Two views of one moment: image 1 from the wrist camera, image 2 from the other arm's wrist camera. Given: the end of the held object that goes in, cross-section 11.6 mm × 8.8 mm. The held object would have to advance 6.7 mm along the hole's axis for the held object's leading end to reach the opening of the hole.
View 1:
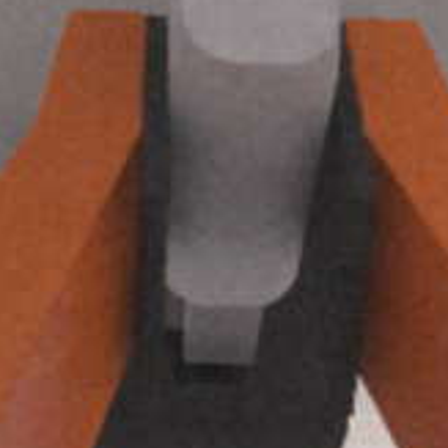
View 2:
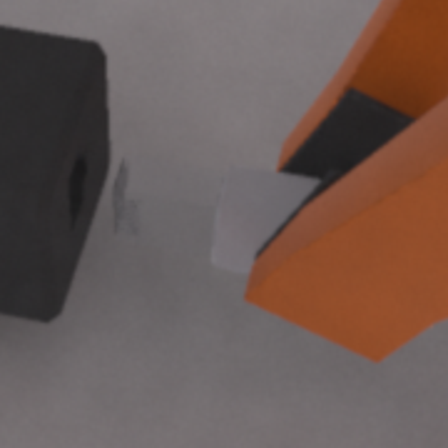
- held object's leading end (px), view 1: (217,305)
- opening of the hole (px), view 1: (207,323)
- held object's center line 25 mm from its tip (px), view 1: (233,183)
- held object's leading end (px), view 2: (119,196)
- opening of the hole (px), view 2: (76,189)
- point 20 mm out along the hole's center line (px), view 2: (210,214)
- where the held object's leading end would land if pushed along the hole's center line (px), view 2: (74,188)
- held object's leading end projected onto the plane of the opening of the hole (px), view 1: (213,333)

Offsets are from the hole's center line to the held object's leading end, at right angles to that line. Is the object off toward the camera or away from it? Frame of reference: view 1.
toward

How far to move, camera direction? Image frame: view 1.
0.9 mm away from the camera.

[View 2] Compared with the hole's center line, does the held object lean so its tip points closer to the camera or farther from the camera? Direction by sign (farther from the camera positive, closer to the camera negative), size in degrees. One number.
0
